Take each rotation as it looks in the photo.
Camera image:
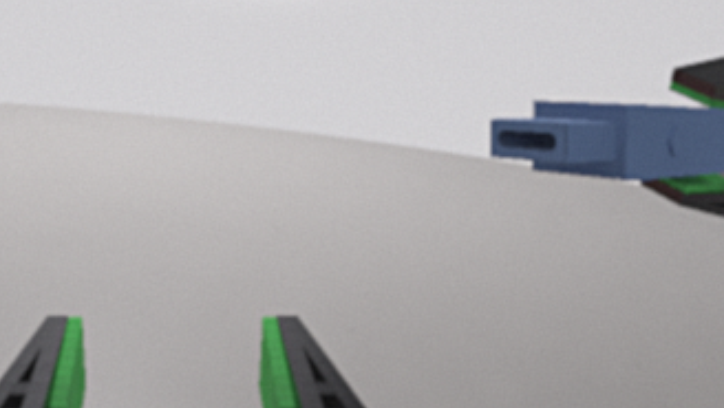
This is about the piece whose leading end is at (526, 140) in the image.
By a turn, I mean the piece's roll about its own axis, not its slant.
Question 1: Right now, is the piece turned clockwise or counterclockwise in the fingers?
Counterclockwise
